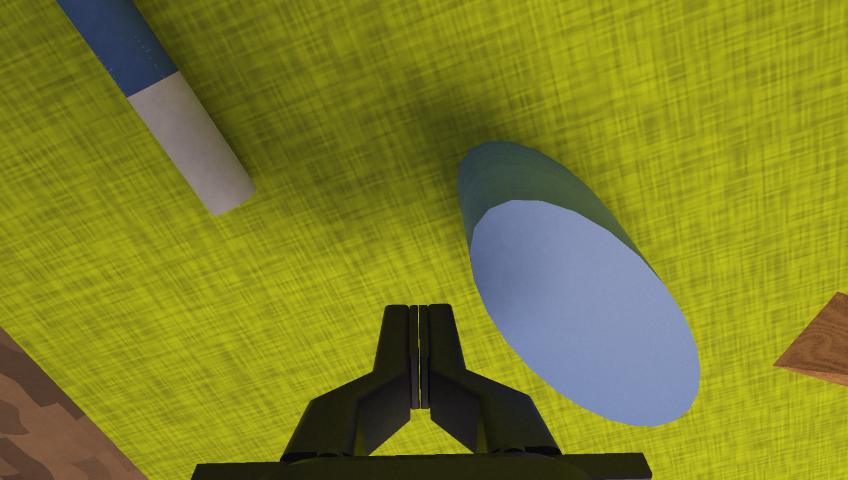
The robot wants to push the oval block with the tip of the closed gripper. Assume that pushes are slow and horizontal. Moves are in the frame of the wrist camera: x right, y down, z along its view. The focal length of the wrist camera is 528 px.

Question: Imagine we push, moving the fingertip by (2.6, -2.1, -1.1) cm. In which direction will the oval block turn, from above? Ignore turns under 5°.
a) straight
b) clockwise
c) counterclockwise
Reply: b

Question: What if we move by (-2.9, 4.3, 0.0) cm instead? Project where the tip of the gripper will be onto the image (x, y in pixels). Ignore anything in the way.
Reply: (320, 474)

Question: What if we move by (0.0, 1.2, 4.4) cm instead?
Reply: (419, 341)
